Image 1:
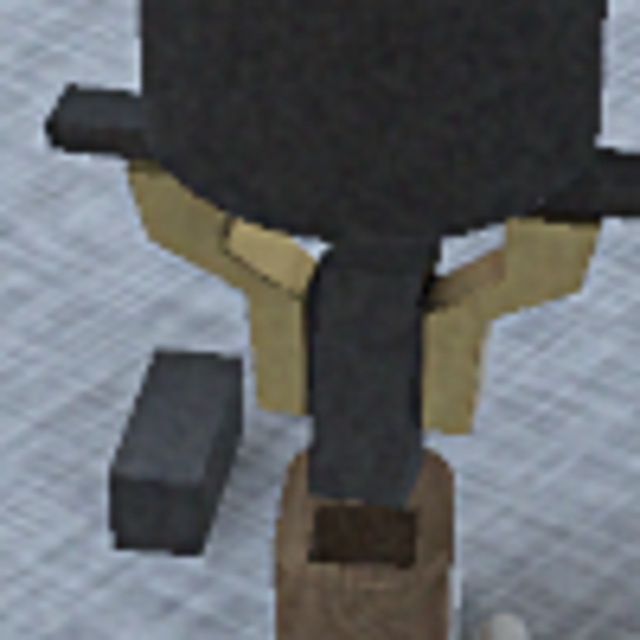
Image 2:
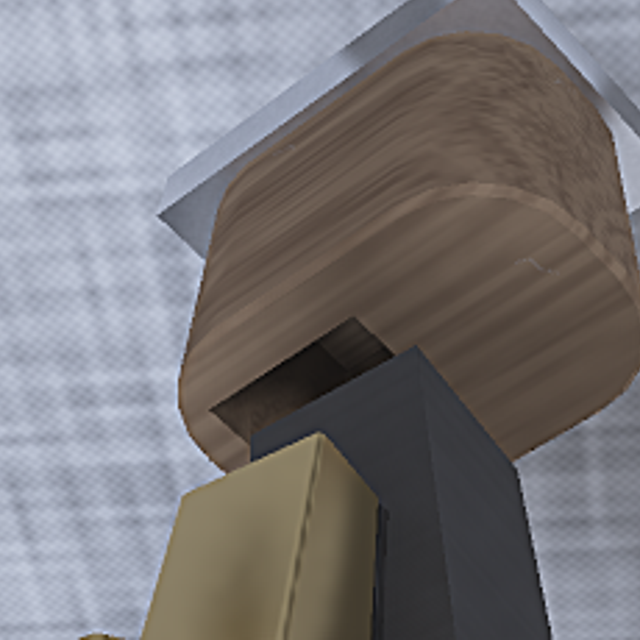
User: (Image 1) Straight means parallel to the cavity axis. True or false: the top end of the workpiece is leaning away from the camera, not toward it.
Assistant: True

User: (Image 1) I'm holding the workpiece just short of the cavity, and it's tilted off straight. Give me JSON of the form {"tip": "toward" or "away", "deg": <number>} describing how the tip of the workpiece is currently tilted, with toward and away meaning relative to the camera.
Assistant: {"tip": "toward", "deg": 5}

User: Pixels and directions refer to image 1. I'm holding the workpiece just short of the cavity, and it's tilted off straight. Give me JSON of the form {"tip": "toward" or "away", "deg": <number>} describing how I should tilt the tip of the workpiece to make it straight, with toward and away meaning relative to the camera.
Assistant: {"tip": "away", "deg": 5}

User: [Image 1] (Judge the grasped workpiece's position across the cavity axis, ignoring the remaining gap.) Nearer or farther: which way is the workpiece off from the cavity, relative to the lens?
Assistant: Farther

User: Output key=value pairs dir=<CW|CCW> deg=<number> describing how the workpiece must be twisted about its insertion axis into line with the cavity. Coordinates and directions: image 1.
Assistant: dir=CCW deg=8

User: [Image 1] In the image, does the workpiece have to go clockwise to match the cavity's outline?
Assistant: No.

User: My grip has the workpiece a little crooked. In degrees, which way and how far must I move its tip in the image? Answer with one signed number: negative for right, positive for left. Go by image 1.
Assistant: -3°

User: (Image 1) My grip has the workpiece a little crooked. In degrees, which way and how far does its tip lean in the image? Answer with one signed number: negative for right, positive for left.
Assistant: 3°
